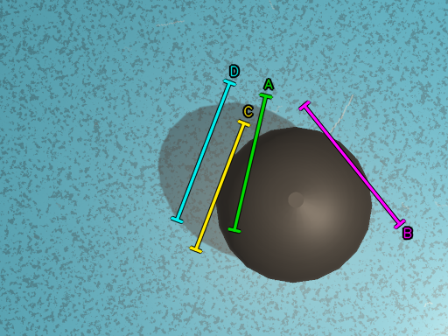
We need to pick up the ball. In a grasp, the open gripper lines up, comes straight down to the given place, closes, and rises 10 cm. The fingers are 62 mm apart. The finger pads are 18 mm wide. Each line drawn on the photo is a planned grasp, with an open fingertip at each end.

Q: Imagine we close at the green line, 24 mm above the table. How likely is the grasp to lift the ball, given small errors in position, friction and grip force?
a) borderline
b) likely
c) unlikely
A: c
